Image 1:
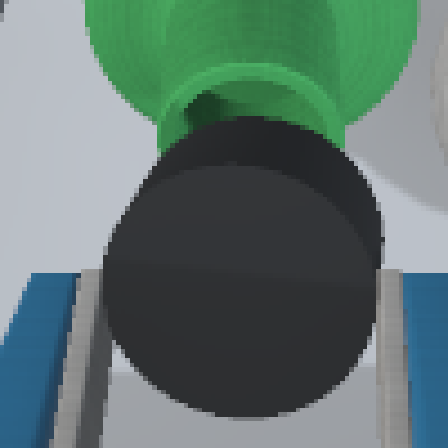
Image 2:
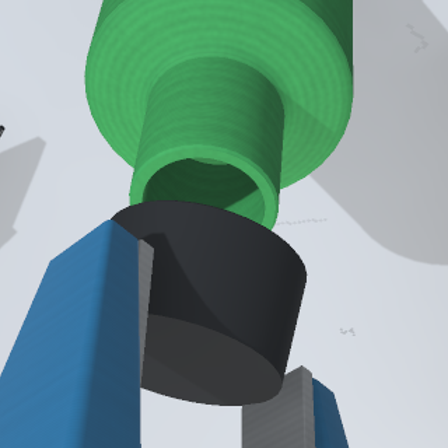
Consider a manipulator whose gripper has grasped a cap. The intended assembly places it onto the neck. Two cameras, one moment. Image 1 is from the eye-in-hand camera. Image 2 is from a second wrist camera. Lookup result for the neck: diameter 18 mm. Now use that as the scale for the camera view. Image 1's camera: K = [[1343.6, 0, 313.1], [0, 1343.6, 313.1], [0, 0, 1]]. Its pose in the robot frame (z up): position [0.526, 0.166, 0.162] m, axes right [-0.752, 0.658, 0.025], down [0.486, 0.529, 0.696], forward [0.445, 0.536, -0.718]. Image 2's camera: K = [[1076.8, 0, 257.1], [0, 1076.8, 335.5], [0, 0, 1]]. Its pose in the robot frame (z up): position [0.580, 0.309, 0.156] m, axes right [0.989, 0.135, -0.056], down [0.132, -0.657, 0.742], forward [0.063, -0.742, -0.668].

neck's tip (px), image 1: (250, 143)
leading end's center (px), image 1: (258, 237)
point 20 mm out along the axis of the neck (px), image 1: (248, 286)
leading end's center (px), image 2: (206, 255)
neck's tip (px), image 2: (203, 206)
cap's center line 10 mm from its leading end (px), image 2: (184, 335)
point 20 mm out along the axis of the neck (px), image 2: (186, 329)
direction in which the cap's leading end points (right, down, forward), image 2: [0.22, -0.89, 0.40]
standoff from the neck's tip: 10.7 mm
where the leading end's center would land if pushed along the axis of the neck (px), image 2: (214, 192)
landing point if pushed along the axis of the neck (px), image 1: (259, 164)

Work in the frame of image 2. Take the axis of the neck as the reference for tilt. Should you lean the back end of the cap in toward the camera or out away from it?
toward

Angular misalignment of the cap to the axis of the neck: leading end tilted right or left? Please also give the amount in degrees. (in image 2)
right, 7°

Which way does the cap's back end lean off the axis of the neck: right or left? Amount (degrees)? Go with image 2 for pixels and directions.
left, 7°

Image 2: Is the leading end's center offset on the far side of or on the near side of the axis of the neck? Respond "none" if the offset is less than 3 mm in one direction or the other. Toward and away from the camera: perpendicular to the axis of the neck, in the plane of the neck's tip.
none

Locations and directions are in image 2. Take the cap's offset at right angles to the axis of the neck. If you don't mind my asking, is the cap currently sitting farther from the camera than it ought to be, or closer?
closer

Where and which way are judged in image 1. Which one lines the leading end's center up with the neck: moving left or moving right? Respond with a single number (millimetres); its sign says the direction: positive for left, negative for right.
0.8

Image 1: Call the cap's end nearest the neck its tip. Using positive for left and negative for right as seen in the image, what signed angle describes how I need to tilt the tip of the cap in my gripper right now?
7°
